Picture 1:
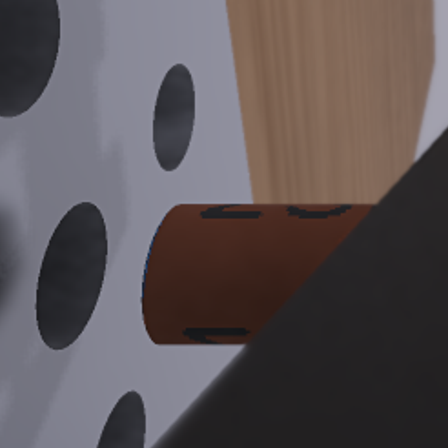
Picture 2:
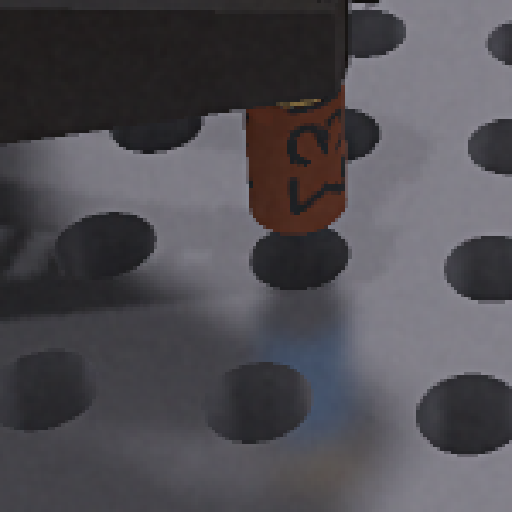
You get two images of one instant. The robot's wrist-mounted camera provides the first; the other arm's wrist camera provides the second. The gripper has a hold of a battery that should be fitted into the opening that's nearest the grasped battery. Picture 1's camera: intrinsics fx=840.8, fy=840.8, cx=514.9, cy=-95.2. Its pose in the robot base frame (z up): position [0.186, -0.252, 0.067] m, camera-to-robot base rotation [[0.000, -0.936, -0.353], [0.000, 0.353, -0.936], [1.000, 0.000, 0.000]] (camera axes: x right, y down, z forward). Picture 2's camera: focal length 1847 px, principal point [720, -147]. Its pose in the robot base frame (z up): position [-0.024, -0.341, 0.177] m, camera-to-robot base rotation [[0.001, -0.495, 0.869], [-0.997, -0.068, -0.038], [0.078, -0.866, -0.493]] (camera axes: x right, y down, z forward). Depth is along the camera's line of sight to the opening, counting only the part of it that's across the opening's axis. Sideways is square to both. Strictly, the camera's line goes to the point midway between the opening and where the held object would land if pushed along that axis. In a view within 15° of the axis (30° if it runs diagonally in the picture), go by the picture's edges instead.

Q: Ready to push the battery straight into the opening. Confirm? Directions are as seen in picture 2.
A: Yes. It's lined up and straight, so guide it straight in.
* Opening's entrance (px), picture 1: [74, 273]
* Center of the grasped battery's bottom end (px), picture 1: [167, 272]
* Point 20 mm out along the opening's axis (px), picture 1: [320, 273]
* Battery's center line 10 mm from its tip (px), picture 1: [290, 272]
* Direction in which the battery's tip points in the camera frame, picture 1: [-1.00, 0.00, 0.00]
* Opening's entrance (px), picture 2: [299, 256]
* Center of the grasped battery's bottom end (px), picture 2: [298, 205]
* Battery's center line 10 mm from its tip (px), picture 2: [295, 133]
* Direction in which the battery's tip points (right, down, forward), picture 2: [-0.08, 0.87, 0.49]
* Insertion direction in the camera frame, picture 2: [-0.08, 0.87, 0.49]
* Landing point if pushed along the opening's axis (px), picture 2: [301, 256]
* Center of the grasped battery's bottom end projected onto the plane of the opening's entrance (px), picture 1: [75, 272]
